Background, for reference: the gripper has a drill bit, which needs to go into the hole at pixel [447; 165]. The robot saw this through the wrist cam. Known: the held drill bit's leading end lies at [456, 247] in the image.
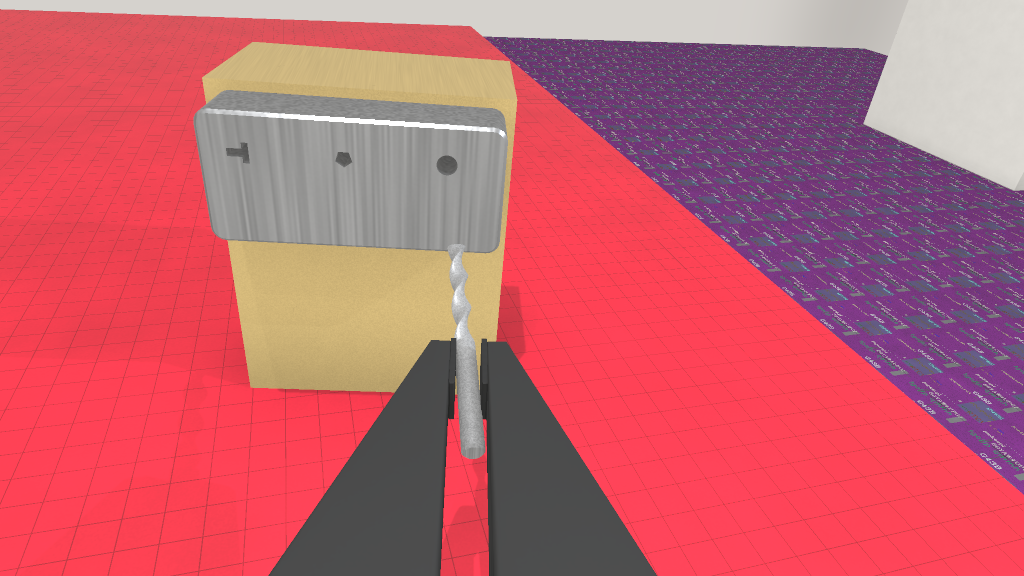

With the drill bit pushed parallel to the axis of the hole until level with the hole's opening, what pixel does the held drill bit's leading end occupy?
[457, 236]
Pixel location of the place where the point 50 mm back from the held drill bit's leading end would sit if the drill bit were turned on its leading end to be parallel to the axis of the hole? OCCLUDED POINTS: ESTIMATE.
[451, 354]
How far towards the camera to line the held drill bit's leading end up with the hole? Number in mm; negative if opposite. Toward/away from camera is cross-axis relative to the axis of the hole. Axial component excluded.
+21.4
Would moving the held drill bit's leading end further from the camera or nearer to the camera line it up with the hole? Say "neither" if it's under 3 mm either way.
nearer
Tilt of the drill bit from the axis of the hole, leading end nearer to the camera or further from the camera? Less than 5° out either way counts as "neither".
nearer
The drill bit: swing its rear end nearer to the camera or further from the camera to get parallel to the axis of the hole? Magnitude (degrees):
nearer, 9°
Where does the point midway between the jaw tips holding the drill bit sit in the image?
[468, 355]
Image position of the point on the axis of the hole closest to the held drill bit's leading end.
[446, 174]
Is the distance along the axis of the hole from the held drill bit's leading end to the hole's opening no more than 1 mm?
no
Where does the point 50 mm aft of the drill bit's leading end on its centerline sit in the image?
[467, 381]
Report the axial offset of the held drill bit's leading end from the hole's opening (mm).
6.7 mm
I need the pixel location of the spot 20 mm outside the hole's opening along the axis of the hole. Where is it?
[444, 194]
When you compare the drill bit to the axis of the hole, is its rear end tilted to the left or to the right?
right
